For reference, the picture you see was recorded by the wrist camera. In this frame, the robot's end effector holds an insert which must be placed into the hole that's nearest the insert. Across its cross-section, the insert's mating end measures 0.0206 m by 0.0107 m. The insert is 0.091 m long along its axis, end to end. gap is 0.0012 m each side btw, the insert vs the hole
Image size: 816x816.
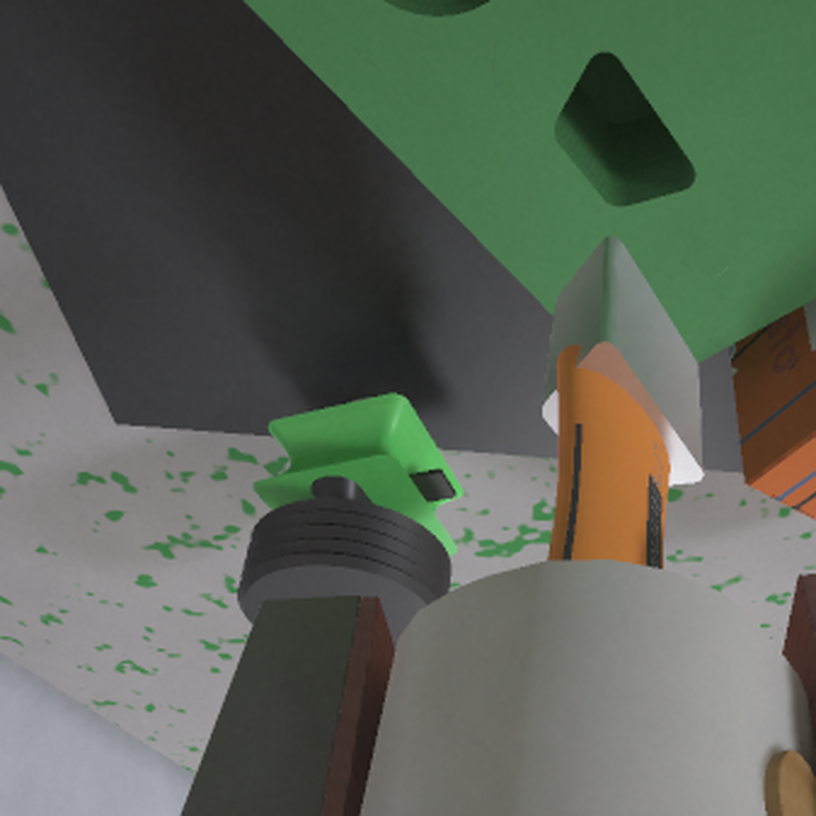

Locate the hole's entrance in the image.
[619, 144]
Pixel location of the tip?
[622, 292]
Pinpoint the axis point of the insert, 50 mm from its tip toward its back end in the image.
[608, 625]
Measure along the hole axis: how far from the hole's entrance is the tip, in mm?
32.7 mm
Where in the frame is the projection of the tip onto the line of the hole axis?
[623, 299]
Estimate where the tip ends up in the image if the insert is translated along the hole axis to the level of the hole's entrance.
[618, 137]
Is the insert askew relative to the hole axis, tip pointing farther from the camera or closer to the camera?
Farther
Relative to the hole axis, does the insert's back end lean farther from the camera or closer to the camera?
Closer
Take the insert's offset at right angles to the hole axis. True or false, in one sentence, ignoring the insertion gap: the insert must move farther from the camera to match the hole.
True, it must move farther from the camera.
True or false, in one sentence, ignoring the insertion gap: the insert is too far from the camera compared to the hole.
False, it is not too far from the camera.
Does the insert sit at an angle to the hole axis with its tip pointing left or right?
Right
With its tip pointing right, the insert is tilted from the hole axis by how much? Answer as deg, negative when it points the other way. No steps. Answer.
2
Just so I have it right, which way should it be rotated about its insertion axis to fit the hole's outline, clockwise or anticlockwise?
Anticlockwise
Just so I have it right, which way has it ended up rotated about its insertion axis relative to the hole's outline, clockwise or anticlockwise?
Clockwise
